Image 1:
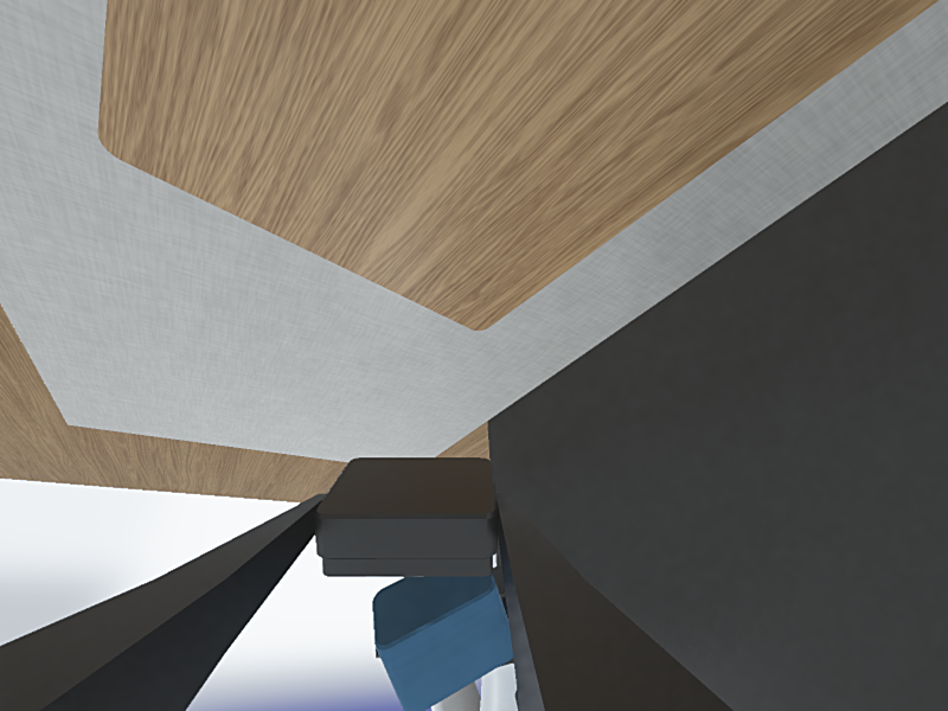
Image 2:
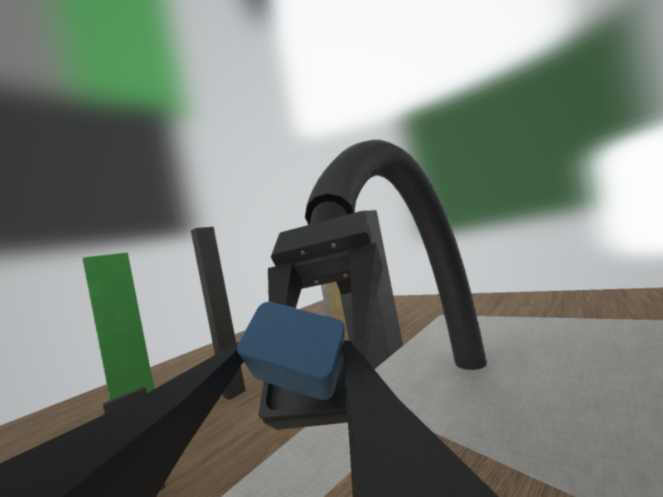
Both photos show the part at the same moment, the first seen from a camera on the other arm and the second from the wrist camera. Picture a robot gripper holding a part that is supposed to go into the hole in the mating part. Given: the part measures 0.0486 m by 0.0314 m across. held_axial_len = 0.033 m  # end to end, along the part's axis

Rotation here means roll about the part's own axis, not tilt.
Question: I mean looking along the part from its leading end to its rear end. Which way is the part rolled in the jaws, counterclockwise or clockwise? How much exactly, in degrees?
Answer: Counterclockwise, 16°
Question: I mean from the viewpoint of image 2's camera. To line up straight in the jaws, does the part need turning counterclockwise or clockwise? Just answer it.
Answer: Counterclockwise
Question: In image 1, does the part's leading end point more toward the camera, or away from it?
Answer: Toward
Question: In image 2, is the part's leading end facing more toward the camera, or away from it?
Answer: Away
